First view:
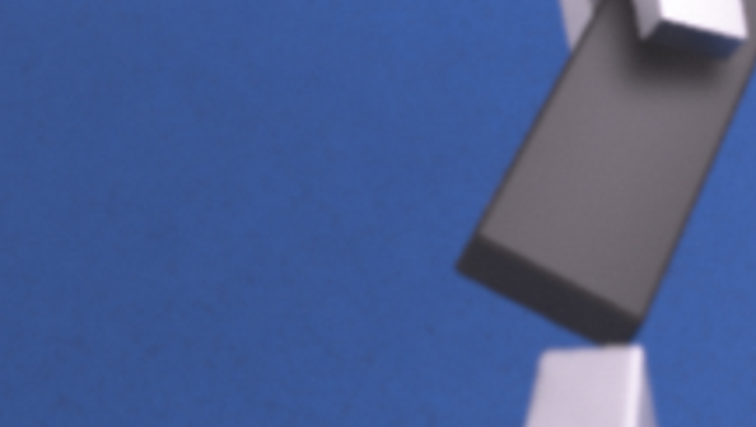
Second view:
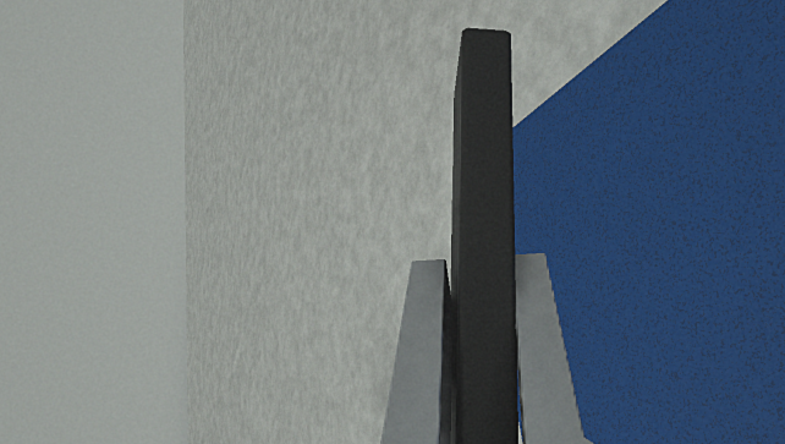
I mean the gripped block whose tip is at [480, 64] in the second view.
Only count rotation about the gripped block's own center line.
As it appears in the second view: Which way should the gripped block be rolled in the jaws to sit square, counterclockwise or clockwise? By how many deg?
Counterclockwise, 9°
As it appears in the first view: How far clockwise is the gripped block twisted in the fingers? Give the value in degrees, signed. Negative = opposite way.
-9
